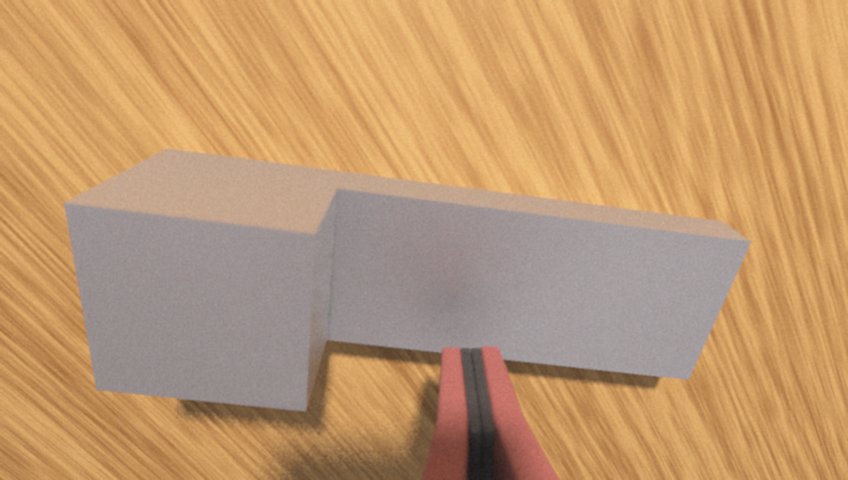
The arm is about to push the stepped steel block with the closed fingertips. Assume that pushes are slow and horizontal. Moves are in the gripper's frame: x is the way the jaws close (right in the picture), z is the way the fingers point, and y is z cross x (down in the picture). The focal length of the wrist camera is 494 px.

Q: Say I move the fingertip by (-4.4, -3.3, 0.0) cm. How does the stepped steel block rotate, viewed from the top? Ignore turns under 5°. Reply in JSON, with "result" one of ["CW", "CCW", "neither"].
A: {"result": "neither"}

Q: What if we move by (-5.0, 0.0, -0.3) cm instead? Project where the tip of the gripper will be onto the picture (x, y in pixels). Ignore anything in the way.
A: (271, 396)

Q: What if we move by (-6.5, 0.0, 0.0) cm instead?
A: (218, 390)

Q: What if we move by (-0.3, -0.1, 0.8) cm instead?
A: (457, 360)
